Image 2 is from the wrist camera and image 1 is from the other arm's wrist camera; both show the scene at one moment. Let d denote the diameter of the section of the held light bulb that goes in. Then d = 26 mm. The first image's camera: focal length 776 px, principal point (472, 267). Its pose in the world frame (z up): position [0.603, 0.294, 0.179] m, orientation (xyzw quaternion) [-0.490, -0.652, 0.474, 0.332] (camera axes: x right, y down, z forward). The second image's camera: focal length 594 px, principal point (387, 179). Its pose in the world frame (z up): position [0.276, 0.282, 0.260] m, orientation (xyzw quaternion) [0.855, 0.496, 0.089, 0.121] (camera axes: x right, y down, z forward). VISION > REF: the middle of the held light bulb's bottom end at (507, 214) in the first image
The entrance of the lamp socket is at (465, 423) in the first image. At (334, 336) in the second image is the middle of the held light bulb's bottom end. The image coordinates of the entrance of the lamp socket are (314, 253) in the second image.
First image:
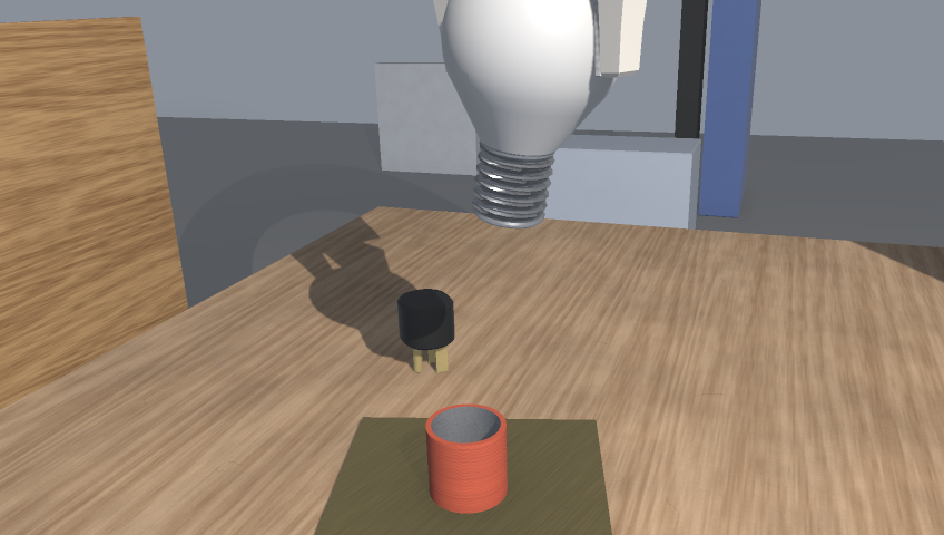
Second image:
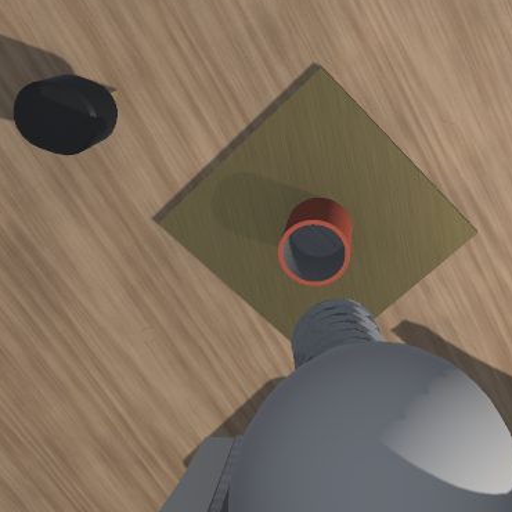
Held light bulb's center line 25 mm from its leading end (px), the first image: (518, 145)
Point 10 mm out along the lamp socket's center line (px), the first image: (465, 400)
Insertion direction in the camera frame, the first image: [0.03, 0.94, 0.33]
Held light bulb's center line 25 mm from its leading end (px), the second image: (348, 387)
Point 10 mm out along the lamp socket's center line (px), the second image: (312, 263)
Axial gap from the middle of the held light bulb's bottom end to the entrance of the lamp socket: 83 mm
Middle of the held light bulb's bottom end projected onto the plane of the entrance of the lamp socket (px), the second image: (345, 229)
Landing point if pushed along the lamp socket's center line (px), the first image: (511, 426)
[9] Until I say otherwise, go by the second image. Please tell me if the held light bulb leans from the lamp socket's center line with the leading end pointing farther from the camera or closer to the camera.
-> Farther
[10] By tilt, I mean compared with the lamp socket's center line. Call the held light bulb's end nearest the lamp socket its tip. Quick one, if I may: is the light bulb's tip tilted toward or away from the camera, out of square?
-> Away
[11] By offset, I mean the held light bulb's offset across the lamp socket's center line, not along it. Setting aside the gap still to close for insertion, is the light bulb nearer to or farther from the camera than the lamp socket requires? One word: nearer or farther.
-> nearer
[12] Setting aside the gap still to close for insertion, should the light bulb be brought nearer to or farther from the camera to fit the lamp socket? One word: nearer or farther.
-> farther
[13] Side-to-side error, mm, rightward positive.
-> 11 mm
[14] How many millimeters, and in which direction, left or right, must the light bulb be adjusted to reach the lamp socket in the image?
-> 11 mm, left
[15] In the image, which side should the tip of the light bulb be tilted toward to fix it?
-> Right
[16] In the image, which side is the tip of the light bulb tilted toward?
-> Left
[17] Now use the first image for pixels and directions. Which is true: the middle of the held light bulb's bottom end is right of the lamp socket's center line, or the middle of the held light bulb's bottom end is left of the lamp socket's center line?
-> Right
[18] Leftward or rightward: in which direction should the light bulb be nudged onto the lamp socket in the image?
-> Leftward
